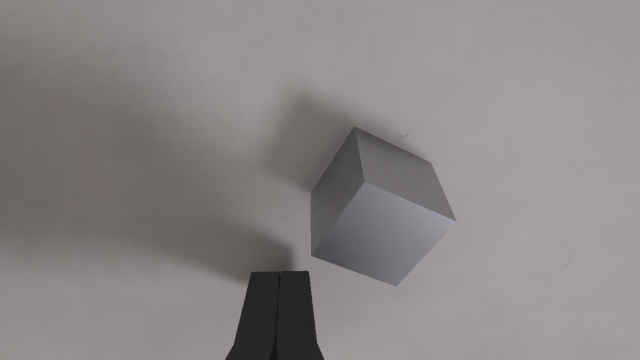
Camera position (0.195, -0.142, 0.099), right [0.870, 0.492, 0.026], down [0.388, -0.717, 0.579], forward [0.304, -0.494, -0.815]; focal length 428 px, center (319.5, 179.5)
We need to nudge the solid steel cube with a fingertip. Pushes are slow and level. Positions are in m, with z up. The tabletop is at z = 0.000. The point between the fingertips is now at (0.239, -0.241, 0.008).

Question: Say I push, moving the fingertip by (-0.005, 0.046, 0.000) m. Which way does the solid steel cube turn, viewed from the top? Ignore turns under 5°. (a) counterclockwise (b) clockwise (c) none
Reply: b

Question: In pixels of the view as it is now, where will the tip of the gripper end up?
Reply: (342, 180)

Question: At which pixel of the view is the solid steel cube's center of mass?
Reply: (375, 206)
